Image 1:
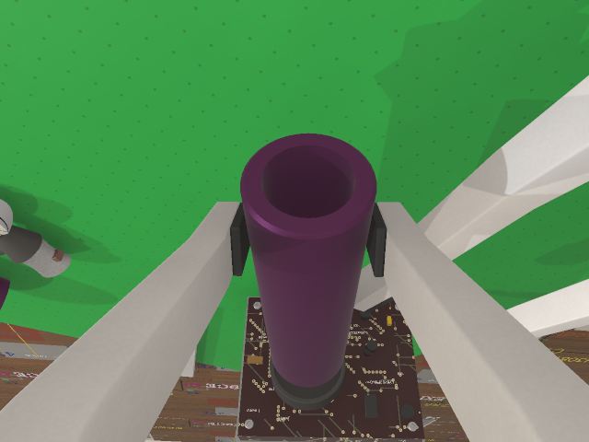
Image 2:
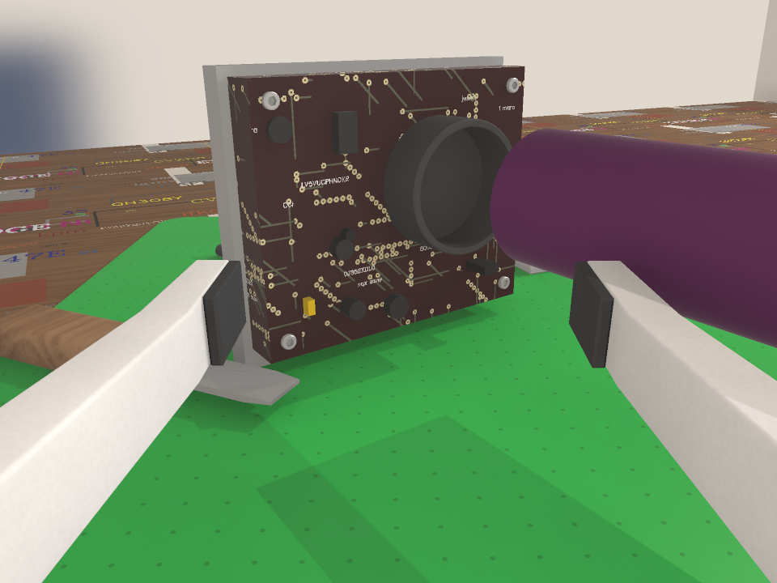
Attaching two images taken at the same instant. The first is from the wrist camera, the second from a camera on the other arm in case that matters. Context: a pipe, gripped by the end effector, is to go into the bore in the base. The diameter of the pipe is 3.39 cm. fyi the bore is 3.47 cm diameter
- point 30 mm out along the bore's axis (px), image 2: (548, 208)
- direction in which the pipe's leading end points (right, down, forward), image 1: [0.02, 0.57, 0.82]
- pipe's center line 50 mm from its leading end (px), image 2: (731, 240)
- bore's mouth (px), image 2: (468, 189)
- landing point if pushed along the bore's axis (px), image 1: (307, 368)
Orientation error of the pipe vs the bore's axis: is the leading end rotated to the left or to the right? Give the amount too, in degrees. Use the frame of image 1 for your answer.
0°
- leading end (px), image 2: (540, 197)
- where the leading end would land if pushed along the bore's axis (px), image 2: (469, 181)
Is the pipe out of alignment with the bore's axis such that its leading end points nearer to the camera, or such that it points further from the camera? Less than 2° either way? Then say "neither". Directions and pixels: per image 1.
neither
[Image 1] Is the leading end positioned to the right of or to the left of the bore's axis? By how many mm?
0 mm
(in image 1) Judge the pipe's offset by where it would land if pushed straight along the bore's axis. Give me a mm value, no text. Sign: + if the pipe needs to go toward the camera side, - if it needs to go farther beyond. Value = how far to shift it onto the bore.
-2
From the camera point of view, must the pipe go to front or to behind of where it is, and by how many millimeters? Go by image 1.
To behind, 2 mm
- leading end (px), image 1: (307, 349)
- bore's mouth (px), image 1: (307, 363)
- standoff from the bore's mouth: 27 mm
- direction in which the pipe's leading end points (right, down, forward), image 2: [-0.57, -0.28, 0.78]
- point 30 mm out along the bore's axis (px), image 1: (307, 342)
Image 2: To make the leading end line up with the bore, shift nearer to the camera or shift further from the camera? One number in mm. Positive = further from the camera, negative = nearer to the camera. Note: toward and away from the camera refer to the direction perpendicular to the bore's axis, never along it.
+1
